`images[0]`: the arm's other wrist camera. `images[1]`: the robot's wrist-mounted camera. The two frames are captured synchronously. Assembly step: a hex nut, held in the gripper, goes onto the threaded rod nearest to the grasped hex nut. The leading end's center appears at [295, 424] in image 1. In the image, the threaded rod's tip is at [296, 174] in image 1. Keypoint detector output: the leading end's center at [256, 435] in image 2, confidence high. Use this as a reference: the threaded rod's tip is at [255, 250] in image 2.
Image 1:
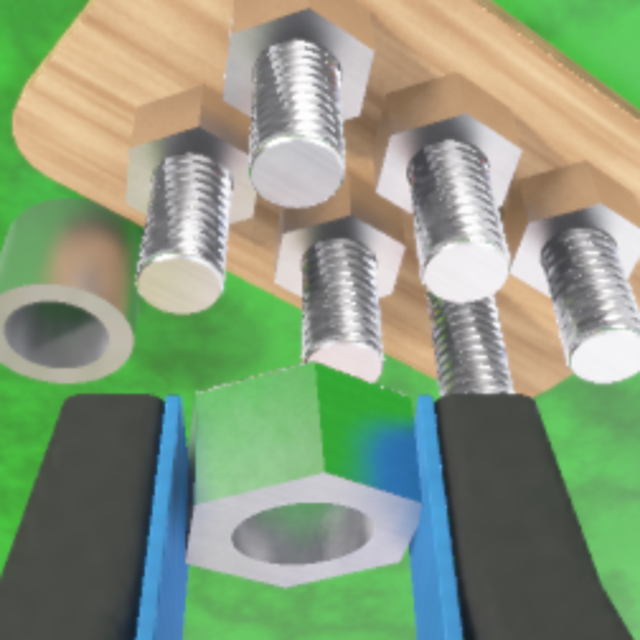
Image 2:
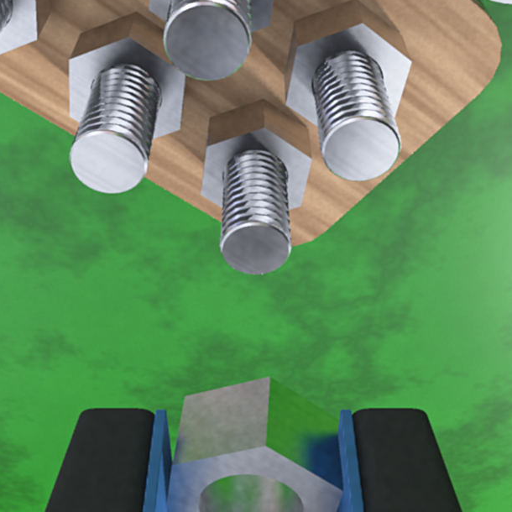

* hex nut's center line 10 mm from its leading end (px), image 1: [303, 532]
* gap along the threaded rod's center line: 34.5 mm

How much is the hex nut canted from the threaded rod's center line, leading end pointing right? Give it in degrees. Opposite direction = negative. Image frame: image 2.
3.8

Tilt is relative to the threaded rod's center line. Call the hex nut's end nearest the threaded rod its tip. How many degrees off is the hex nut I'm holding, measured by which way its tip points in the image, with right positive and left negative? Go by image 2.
3.8°
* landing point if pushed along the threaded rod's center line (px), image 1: [296, 174]

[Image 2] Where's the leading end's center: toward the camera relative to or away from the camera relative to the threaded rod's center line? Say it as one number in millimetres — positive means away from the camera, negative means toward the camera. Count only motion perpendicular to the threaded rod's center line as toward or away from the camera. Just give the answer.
0.1
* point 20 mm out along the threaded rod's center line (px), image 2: [255, 345]

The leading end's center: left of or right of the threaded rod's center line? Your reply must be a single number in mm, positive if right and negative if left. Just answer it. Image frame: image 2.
0.0
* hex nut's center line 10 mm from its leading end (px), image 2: [250, 506]

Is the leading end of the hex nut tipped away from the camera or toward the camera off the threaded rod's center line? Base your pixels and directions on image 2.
away

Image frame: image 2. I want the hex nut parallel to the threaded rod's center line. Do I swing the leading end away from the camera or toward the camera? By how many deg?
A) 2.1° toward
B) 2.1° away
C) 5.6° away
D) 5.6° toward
D
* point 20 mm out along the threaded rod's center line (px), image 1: [296, 303]
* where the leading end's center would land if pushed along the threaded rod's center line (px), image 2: [255, 250]
